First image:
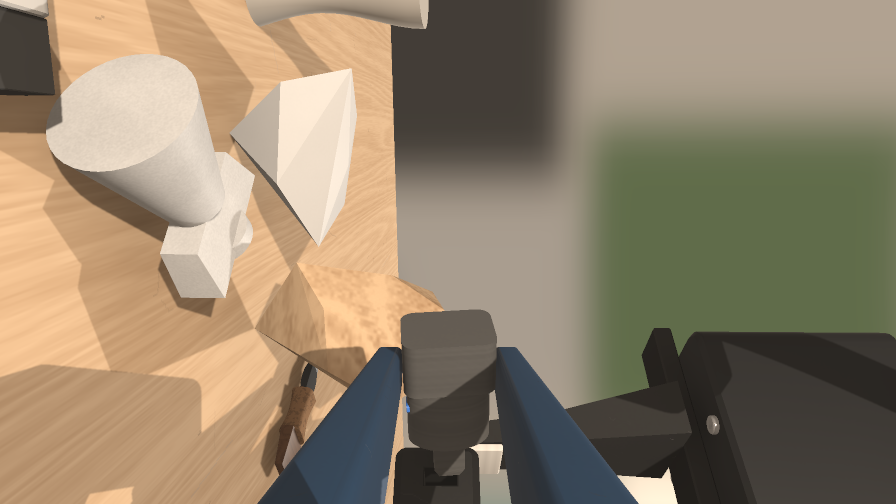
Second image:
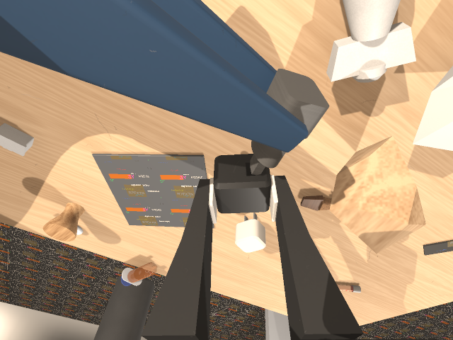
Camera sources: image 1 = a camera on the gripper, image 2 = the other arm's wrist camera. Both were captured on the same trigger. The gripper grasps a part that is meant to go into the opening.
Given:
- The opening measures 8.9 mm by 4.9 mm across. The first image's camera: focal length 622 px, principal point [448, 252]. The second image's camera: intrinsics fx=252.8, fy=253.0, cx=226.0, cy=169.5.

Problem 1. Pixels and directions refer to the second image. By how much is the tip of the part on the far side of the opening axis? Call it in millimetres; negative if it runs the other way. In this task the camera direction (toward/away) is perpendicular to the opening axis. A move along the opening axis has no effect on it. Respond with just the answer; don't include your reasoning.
-2.2

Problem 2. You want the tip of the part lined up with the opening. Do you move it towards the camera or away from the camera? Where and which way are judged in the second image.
Away

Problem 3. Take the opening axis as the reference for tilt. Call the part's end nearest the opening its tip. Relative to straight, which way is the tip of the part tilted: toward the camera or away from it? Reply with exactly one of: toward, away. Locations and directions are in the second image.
toward

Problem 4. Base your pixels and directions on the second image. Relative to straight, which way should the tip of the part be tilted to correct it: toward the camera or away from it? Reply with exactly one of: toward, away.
away

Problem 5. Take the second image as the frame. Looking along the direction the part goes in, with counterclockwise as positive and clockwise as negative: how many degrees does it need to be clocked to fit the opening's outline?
-5°

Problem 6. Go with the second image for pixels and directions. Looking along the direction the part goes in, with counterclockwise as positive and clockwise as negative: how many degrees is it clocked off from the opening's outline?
5°

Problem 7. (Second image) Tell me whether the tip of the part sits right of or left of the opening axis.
Right

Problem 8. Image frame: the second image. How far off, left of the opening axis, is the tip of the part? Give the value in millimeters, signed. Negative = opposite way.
-0.9

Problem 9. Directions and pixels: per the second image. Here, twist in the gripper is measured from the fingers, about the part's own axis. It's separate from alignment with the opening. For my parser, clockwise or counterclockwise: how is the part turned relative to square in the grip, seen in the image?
counterclockwise

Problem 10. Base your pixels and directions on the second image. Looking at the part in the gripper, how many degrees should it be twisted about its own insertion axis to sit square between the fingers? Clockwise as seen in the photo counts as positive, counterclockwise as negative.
5°
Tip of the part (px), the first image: [449, 471]
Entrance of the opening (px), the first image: [440, 476]
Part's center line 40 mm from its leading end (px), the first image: [447, 345]
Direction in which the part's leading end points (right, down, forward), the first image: [0.01, 0.90, 0.43]
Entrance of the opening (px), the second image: [251, 168]
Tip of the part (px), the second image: [253, 170]
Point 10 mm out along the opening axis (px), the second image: [251, 153]
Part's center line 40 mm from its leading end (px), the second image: [295, 98]
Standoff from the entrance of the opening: 0.9 mm
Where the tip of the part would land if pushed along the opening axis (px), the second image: [253, 171]
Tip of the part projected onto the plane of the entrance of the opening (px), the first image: [449, 473]

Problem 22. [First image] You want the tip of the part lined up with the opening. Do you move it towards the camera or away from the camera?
Towards
